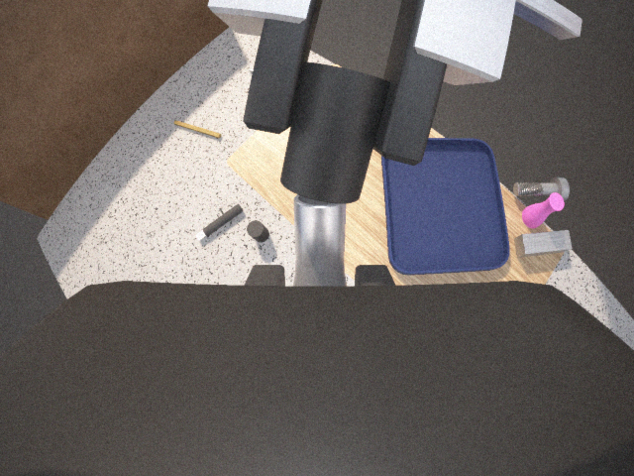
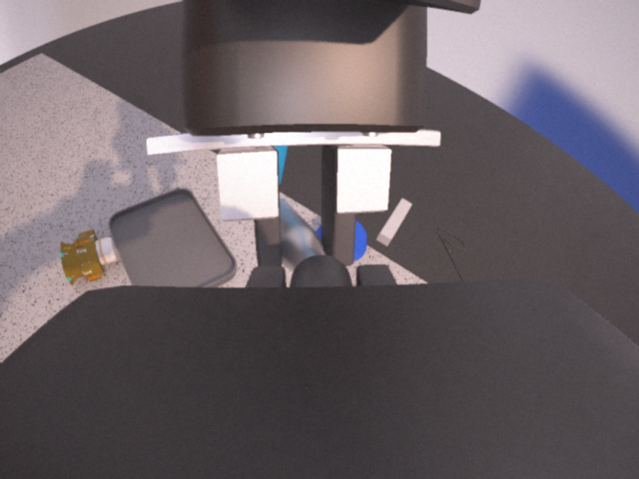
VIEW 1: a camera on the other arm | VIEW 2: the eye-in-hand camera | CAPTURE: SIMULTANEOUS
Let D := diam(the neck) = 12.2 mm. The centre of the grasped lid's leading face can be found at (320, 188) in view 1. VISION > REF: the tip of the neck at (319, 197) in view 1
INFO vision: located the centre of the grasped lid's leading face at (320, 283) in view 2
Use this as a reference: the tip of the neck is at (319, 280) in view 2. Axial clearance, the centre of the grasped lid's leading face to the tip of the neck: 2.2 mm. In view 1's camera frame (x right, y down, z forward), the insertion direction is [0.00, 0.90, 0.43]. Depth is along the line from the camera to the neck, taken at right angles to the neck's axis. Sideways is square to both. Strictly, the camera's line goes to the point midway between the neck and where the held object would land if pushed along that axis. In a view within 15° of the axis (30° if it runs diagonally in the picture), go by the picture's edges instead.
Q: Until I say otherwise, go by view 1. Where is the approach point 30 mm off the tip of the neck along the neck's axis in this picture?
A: (319, 64)

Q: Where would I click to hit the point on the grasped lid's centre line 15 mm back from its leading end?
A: (334, 124)

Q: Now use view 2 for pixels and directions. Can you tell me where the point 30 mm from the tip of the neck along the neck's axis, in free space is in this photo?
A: (347, 326)

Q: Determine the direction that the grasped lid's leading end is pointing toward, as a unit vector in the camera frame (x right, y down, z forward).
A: [-0.01, -0.25, 0.97]

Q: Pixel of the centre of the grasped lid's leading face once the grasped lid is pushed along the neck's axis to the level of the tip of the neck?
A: (319, 280)

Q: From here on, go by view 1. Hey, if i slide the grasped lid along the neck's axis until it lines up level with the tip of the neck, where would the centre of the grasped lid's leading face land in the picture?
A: (320, 197)

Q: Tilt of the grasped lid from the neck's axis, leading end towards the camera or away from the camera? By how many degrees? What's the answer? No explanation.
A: 0.1 deg towards

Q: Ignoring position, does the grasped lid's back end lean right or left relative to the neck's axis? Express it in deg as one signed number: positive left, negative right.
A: -12.5

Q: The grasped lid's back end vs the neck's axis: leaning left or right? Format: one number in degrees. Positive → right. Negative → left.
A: 12.5

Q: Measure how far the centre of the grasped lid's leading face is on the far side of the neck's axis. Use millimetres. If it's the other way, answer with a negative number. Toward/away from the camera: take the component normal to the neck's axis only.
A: 0.0
